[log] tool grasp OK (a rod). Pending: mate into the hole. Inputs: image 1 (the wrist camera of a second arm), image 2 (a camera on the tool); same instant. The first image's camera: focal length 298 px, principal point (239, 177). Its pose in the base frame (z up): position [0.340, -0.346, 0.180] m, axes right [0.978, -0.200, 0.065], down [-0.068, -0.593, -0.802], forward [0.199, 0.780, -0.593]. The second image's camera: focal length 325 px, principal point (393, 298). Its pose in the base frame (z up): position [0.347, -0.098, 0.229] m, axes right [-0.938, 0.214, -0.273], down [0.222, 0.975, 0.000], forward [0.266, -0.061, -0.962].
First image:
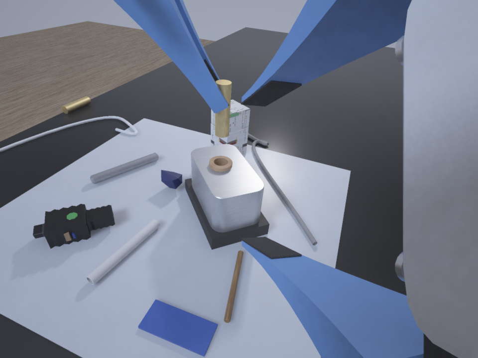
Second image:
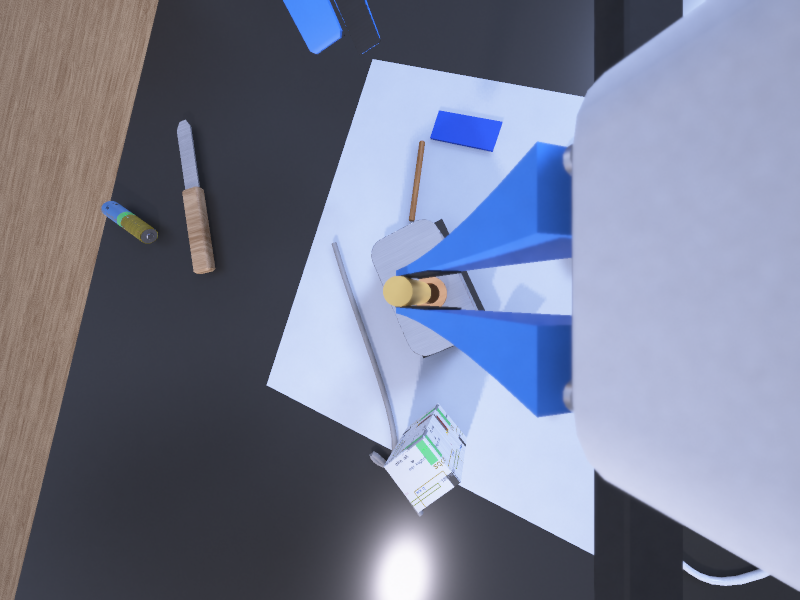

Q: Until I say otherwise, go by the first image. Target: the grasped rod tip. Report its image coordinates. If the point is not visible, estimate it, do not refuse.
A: (221, 134)
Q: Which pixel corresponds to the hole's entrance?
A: (220, 161)
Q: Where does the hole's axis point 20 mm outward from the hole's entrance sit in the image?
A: (221, 143)
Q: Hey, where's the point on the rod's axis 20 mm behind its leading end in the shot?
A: (222, 113)
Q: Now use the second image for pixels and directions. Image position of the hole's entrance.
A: (429, 293)
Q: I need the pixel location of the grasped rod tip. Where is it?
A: (419, 292)
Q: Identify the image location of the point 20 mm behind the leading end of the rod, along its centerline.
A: (411, 292)
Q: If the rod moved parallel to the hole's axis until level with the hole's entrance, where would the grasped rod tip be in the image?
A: (428, 293)
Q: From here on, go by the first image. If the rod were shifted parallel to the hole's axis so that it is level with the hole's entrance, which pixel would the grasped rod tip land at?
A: (221, 161)
